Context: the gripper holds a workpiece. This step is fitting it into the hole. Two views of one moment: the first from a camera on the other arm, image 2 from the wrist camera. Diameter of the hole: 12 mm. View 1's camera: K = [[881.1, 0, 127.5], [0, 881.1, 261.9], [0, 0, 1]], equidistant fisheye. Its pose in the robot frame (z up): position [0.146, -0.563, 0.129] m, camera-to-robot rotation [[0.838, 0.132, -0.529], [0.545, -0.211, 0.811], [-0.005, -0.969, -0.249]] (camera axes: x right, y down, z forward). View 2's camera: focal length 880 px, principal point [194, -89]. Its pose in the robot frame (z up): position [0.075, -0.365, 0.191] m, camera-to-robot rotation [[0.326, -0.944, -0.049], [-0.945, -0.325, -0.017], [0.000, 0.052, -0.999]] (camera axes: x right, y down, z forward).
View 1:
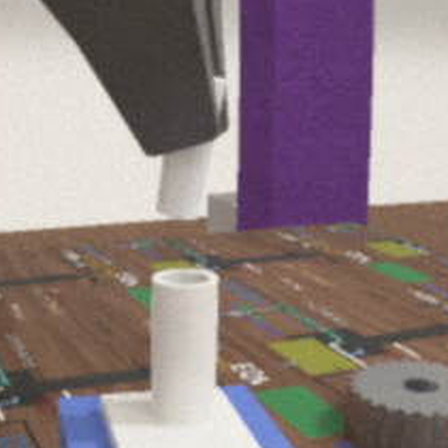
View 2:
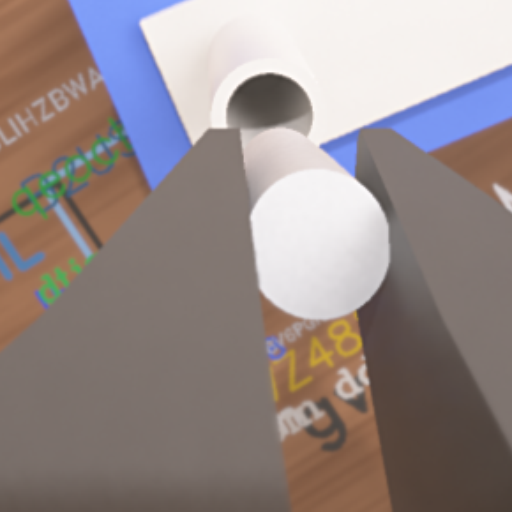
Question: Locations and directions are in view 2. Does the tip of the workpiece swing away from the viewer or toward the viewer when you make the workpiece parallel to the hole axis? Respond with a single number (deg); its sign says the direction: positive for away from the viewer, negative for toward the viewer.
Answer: -9

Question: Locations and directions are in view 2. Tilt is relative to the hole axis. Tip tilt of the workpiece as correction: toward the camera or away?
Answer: As correction, the tip should be tilted 9° toward the camera.

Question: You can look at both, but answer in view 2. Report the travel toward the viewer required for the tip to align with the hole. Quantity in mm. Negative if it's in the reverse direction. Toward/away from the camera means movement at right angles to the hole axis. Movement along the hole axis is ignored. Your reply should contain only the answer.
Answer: 2.1

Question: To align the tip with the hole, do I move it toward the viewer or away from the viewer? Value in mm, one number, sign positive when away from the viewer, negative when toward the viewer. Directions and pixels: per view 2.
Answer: -2.1
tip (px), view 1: [176, 213]
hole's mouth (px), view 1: [185, 277]
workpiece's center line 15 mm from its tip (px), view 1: [187, 151]
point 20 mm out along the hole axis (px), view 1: [186, 195]
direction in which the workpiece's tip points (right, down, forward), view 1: [-0.16, 0.95, 0.28]
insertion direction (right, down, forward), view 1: [0.00, 0.97, 0.25]
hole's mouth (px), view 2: [269, 115]
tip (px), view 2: [280, 171]
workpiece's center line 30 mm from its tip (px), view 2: [313, 235]
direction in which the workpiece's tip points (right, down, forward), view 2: [0.01, 0.11, 0.99]
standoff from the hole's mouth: 15.6 mm
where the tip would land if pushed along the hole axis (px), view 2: [269, 131]
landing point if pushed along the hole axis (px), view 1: [176, 277]

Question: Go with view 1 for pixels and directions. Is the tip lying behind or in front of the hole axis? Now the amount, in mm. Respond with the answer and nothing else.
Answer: behind, 0.4 mm
